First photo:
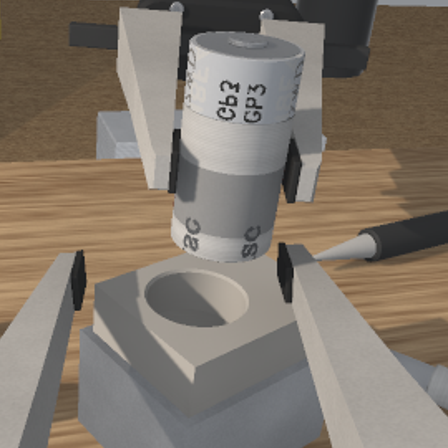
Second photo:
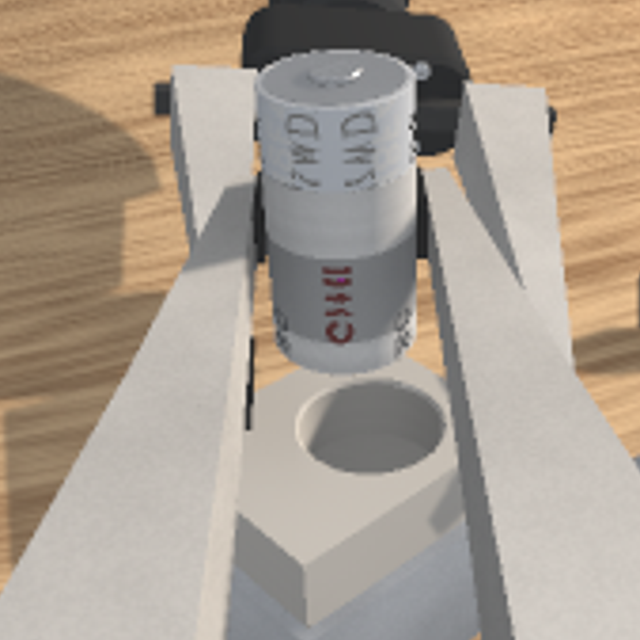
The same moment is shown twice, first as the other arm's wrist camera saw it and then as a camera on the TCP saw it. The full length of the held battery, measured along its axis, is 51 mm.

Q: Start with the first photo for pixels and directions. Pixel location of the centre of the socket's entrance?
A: [196, 296]
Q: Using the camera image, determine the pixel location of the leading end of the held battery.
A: [220, 238]
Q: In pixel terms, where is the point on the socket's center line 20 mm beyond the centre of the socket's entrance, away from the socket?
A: [204, 232]
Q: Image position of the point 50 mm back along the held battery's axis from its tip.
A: [247, 44]
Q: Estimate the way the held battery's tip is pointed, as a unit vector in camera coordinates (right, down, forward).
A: [-0.08, 0.86, 0.50]
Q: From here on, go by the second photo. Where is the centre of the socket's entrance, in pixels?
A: [370, 423]
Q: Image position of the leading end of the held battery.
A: [345, 333]
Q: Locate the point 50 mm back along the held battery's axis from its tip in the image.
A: [334, 76]
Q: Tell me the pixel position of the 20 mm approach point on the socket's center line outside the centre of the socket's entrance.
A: [368, 338]
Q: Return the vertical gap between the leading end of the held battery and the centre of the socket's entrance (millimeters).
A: 19.9 mm
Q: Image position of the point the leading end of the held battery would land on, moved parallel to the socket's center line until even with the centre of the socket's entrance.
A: [348, 418]
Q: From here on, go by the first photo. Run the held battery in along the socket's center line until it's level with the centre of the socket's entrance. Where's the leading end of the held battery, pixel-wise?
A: [211, 301]
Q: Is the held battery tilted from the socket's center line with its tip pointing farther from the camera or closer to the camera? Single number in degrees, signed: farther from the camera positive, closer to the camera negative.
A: -0.4
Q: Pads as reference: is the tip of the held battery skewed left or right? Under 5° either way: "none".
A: none
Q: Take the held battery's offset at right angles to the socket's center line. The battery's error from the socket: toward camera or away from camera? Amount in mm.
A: Toward camera, 1.6 mm.
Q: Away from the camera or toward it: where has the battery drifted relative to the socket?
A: Toward it
